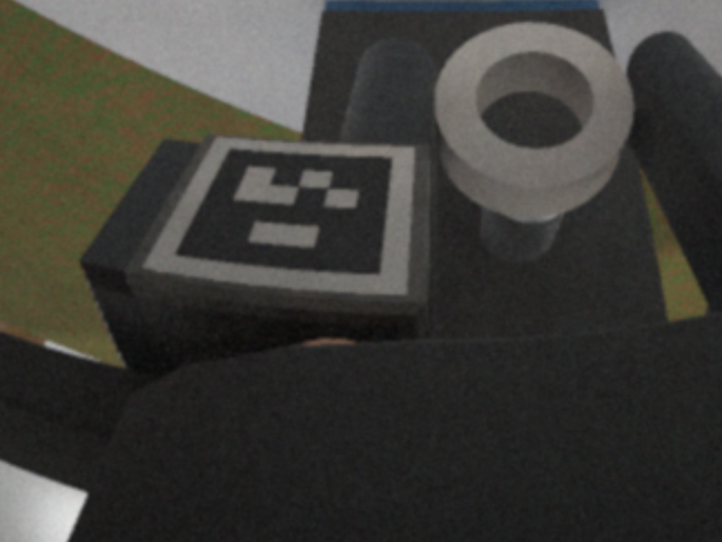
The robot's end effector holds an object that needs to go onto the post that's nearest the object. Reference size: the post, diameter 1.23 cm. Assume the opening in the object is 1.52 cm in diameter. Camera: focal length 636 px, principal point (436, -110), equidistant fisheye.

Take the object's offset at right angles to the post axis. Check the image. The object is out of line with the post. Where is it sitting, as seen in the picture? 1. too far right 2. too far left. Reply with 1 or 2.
2
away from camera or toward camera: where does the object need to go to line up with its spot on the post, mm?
toward camera, 4.5 mm
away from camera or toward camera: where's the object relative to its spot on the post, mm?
away from camera, 4.5 mm
